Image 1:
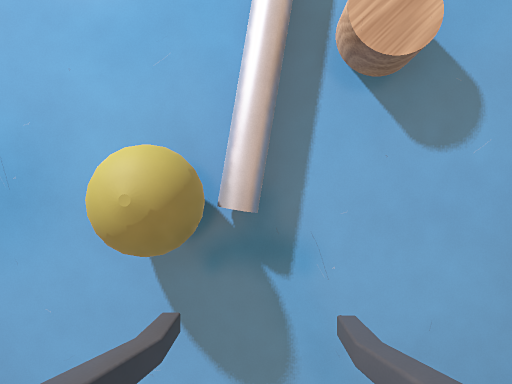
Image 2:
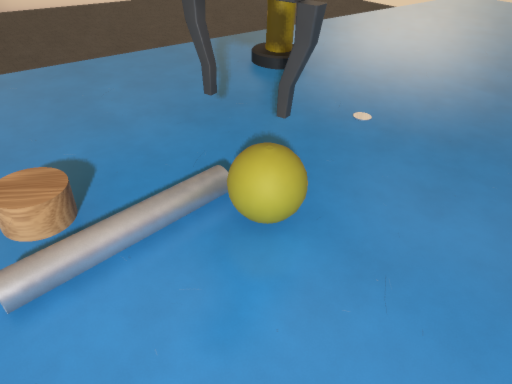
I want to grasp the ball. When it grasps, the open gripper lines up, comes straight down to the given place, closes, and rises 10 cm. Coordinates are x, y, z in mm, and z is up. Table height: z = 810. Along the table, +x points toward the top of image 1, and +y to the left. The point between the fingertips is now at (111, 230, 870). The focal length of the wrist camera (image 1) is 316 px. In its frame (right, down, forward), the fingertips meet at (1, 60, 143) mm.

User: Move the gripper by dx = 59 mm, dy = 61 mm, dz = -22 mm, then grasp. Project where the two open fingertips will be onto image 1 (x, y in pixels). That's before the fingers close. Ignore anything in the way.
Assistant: (76, 194) and (209, 196)

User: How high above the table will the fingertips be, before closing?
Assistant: 38 mm

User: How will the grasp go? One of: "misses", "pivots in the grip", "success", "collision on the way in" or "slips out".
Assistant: success

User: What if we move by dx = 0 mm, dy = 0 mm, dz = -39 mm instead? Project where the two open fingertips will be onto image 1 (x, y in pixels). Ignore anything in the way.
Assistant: (198, 297) and (321, 299)

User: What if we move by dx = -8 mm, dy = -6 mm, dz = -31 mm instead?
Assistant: (204, 316) and (333, 318)

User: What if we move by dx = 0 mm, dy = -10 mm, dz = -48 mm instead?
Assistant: (216, 293) and (333, 295)

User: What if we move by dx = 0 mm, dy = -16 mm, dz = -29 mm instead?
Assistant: (222, 302) and (352, 304)

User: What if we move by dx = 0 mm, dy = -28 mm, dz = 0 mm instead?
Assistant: (241, 323) and (398, 326)

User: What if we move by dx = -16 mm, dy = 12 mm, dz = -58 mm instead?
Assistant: (184, 312) and (295, 314)

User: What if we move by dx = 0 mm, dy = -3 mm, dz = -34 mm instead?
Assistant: (201, 299) and (327, 302)
